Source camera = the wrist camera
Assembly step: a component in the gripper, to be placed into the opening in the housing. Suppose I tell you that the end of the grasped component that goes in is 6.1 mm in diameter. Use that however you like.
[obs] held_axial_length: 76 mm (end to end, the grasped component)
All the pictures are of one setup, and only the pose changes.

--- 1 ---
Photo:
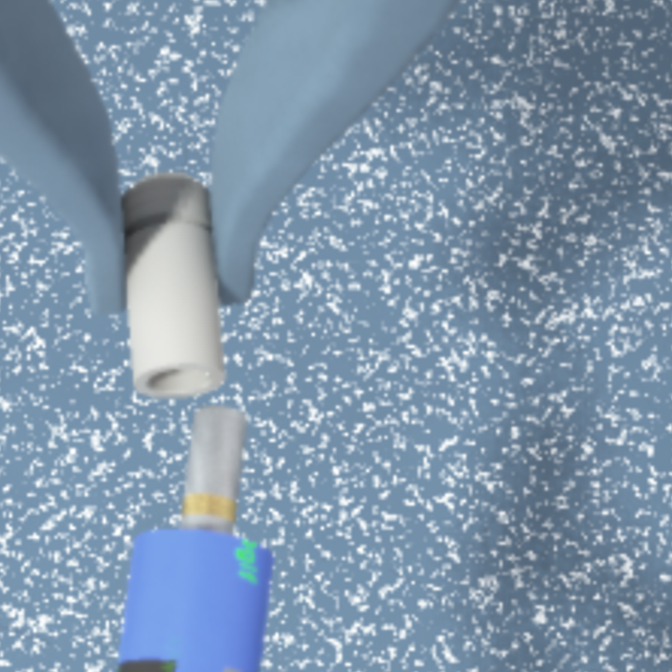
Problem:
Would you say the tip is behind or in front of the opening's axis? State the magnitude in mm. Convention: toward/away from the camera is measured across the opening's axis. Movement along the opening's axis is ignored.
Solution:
behind, 2 mm
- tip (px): (221, 415)
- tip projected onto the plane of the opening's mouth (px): (218, 383)

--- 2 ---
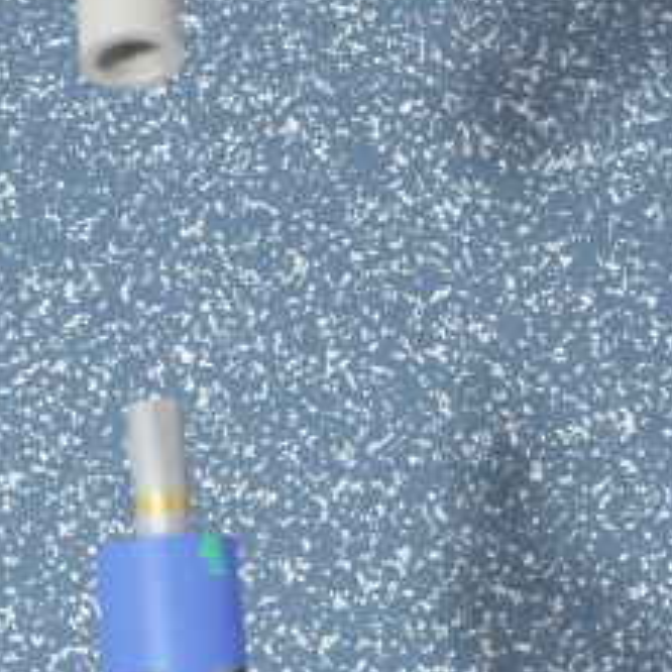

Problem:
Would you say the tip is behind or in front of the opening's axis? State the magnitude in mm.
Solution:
behind, 21 mm
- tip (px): (153, 403)
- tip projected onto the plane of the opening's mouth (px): (136, 165)

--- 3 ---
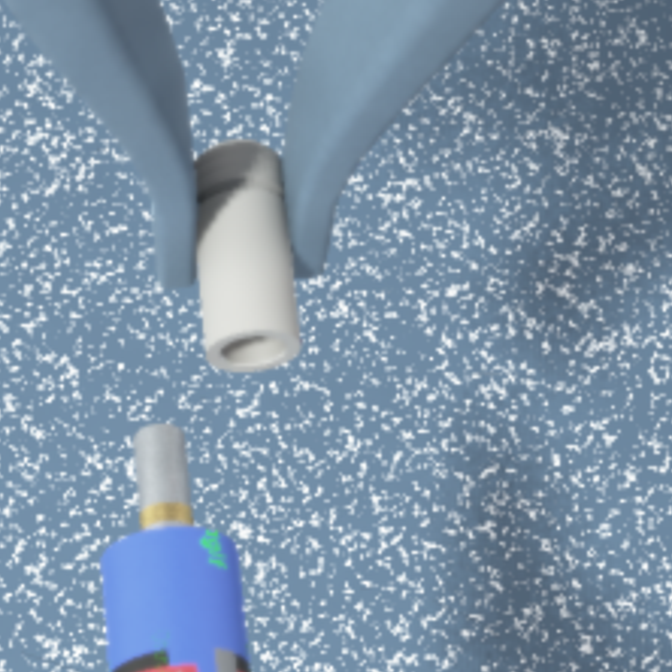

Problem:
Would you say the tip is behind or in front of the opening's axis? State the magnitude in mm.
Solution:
behind, 15 mm
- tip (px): (159, 436)
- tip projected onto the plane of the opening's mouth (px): (157, 415)

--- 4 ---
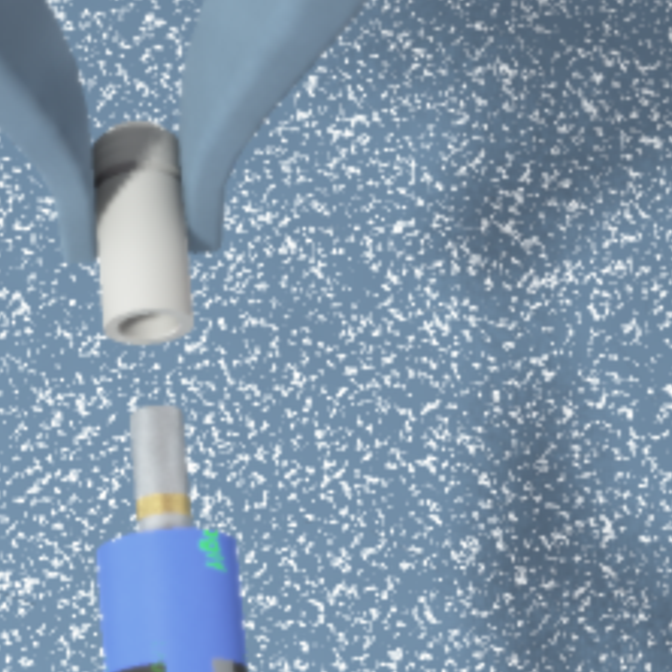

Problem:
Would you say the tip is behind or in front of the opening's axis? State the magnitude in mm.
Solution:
0 mm
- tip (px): (155, 414)
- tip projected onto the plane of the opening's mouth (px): (149, 326)

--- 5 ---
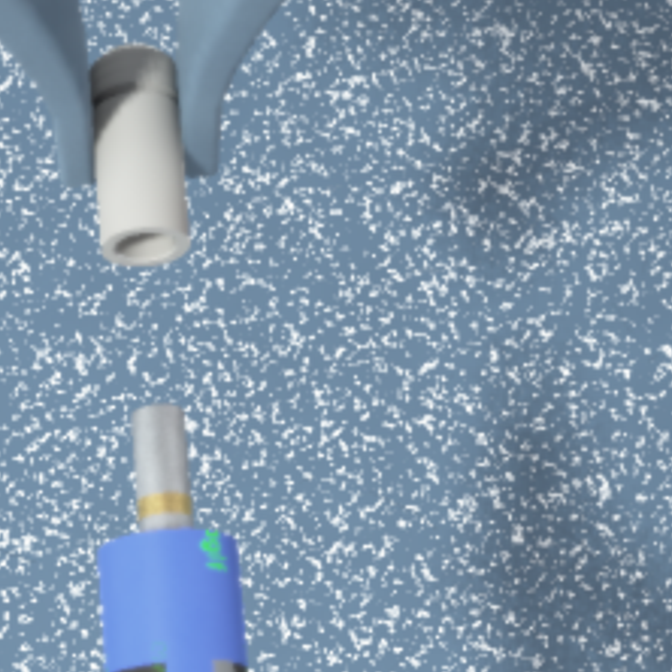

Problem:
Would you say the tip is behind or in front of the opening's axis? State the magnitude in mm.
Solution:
0 mm
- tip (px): (157, 413)
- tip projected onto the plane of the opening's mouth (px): (145, 247)

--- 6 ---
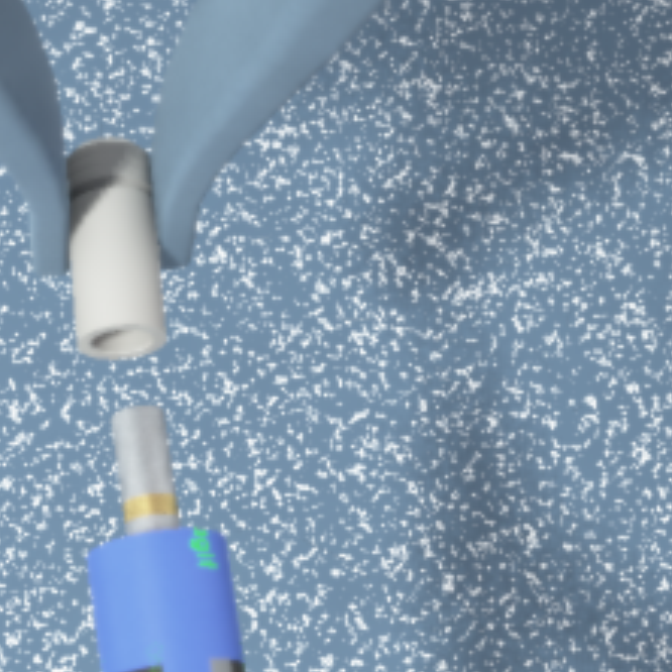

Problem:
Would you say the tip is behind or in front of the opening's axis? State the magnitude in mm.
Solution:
in front, 2 mm
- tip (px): (137, 414)
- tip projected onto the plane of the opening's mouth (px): (130, 335)

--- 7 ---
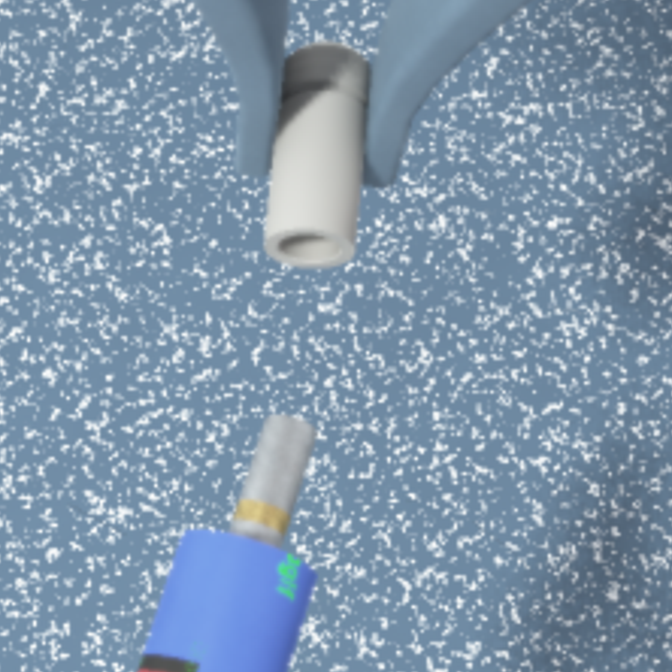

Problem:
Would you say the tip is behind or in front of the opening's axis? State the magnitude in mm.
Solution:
0 mm
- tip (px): (292, 425)
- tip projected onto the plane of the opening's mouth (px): (309, 250)
